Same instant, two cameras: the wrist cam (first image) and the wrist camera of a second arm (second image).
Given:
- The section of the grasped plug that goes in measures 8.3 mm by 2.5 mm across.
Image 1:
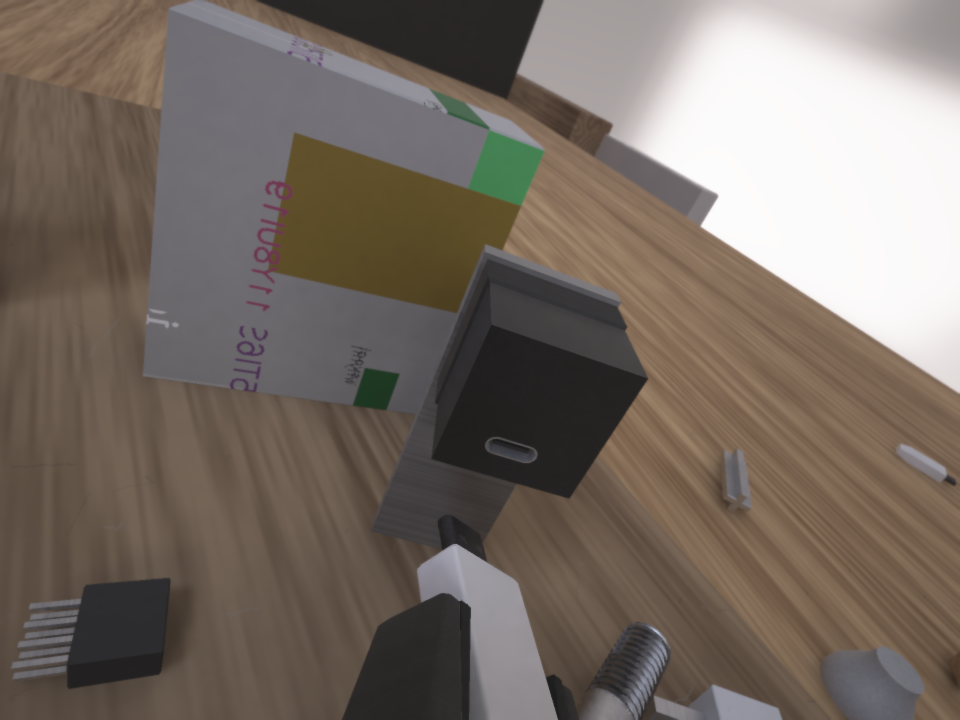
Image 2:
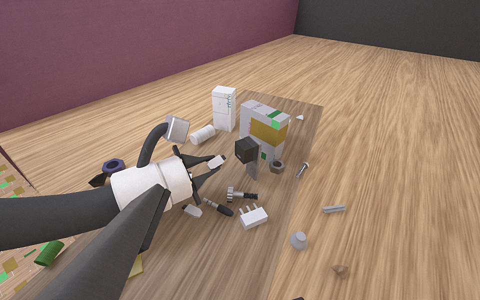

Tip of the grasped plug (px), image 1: (459, 528)
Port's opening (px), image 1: (511, 450)
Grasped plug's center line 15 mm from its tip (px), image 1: (482, 635)
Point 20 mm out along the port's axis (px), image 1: (518, 542)
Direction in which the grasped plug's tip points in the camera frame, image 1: [-0.21, -0.58, 0.79]
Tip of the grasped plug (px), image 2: (224, 156)
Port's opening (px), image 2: (238, 156)
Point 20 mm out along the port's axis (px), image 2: (228, 160)
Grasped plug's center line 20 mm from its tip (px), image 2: (215, 162)
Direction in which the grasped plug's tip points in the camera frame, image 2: [0.69, -0.45, 0.56]
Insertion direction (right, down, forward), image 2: [0.84, -0.32, 0.43]
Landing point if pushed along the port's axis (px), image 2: (235, 152)
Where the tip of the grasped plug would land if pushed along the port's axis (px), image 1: (463, 431)
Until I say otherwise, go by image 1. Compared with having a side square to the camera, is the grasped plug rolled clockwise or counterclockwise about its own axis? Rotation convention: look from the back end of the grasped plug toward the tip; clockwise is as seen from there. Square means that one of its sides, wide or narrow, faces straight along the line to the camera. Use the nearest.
Counterclockwise
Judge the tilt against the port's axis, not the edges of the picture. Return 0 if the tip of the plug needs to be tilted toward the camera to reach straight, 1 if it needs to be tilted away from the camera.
1
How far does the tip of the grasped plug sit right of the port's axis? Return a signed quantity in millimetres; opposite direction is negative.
-8.3
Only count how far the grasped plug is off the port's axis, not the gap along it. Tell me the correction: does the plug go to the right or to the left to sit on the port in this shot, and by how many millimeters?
To the right, 8.3 millimeters
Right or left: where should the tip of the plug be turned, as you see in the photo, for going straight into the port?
right
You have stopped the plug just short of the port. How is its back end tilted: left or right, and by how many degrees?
Right, 12°
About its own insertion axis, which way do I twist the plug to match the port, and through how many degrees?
Counterclockwise, through 32 degrees.
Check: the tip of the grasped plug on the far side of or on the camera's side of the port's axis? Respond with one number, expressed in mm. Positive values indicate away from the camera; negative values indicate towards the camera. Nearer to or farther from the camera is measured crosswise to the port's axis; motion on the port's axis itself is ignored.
-4.4
